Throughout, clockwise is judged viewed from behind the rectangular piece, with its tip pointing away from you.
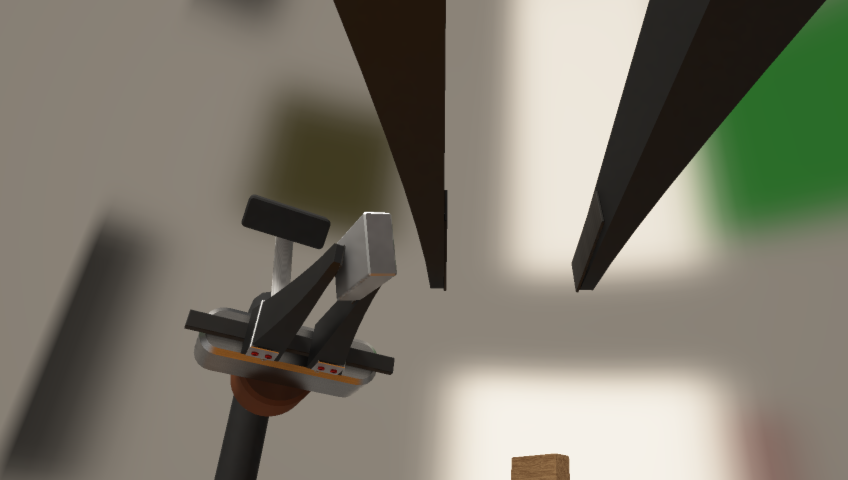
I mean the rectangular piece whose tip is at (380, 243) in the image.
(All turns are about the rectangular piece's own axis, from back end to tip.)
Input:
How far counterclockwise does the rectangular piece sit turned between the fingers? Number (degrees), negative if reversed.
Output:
-16
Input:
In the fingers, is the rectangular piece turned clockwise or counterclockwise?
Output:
clockwise
